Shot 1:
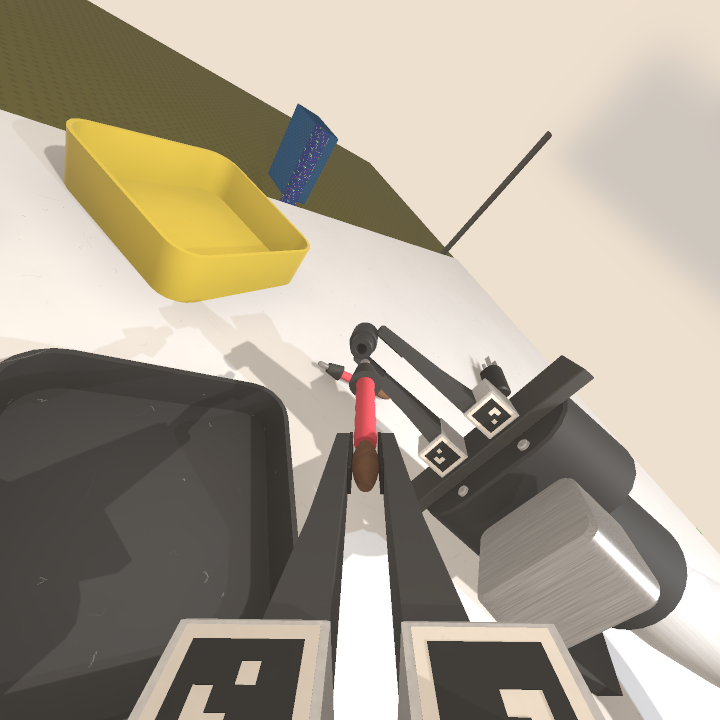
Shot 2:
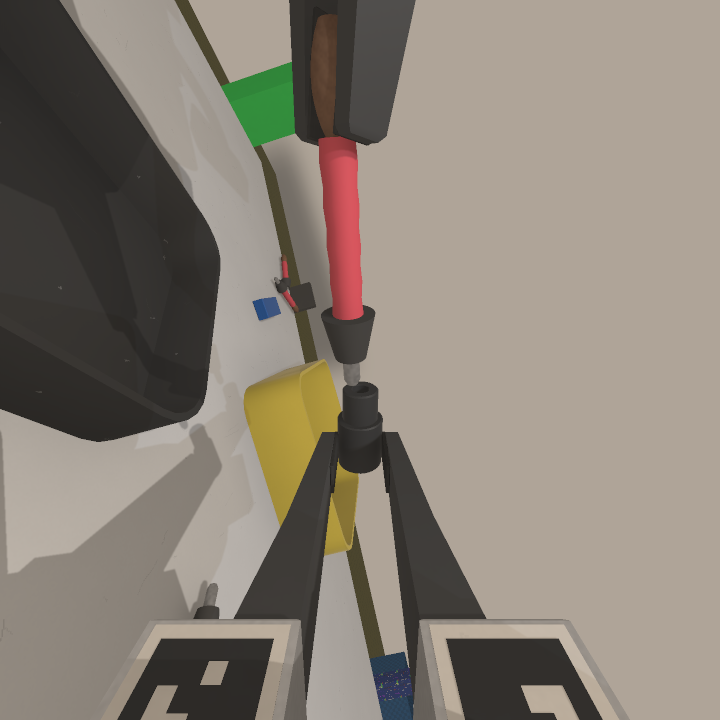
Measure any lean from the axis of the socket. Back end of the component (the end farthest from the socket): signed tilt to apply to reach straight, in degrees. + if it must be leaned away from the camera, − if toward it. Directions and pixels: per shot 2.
8.4°
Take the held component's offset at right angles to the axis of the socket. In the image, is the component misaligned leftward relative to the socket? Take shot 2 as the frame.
Yes
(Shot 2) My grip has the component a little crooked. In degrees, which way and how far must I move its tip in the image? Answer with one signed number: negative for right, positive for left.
2.8°
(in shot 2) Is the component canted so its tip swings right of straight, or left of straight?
Right
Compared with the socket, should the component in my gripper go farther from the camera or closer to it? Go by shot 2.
It should go farther from the camera.
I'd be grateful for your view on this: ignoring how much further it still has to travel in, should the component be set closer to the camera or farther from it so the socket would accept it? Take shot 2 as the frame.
farther
